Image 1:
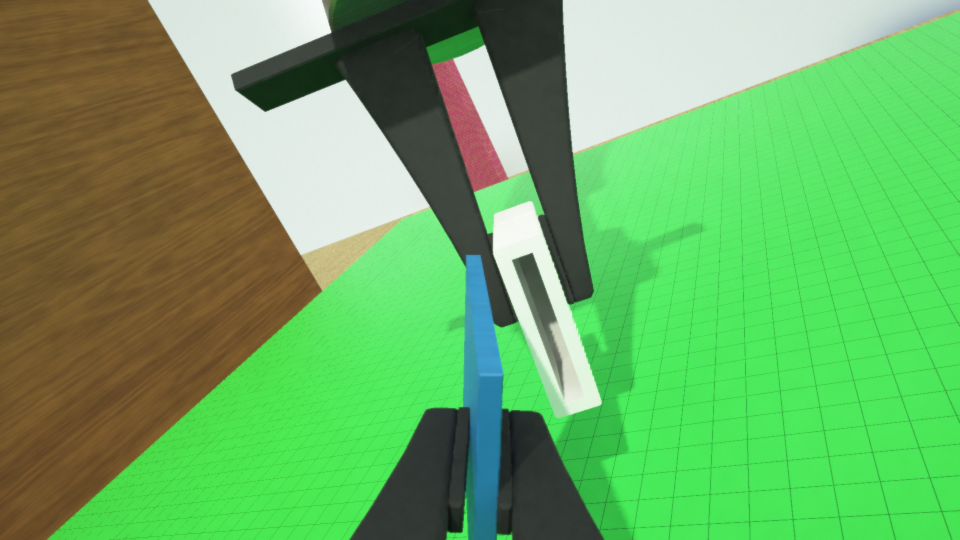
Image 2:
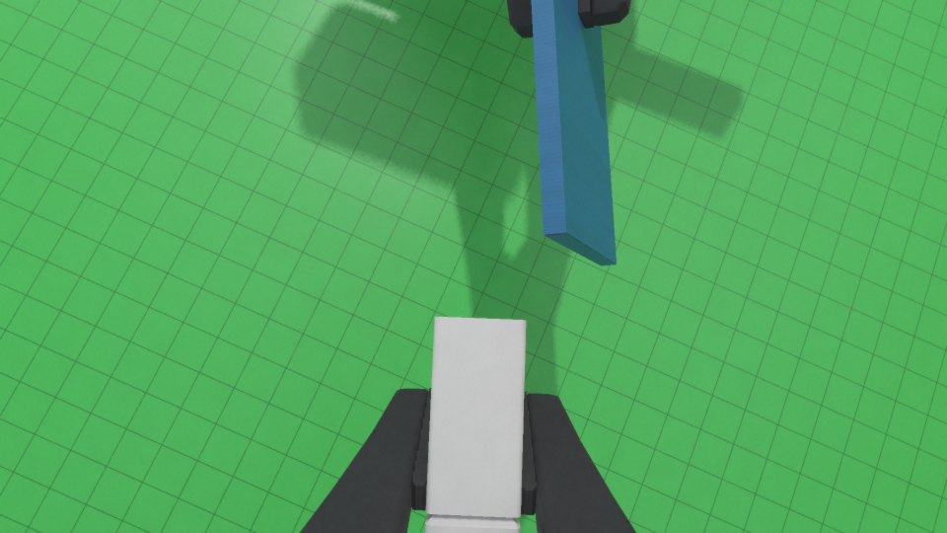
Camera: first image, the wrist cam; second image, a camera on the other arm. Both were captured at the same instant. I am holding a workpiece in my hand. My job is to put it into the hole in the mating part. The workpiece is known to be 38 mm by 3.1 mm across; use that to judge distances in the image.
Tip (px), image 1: x=471, y=336
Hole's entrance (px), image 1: x=549, y=330
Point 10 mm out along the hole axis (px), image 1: x=553, y=347
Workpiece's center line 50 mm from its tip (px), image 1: x=482, y=461
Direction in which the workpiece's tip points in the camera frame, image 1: [-0.05, -0.27, 0.96]
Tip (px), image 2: x=586, y=252
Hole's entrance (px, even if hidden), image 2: x=480, y=324
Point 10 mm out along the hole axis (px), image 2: x=482, y=266
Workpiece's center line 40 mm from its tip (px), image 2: x=572, y=15
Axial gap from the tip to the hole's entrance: 12 mm
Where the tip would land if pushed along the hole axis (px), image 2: x=585, y=326
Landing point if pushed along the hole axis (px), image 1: x=472, y=317
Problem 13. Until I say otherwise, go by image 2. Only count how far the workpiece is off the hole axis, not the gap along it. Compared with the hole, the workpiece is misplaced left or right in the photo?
Right
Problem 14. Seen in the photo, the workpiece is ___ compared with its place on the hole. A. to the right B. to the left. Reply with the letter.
A
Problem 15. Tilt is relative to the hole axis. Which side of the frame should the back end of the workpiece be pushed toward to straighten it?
Right
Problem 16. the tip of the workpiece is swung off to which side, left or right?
right
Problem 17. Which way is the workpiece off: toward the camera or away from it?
Toward the camera, 8 mm.
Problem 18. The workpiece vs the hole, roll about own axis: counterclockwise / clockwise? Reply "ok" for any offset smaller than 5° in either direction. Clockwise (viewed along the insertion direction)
Clockwise
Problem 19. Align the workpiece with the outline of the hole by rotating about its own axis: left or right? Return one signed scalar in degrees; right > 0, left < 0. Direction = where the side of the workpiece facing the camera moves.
22
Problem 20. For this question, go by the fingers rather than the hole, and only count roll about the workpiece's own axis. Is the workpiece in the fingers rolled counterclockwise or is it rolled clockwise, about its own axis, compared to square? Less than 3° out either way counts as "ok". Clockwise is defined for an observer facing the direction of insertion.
ok
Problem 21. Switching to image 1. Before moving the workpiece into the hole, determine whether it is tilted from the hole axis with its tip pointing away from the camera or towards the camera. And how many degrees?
Away, 1°
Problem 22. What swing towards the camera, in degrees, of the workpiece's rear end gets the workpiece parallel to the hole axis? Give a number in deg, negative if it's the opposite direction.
-1
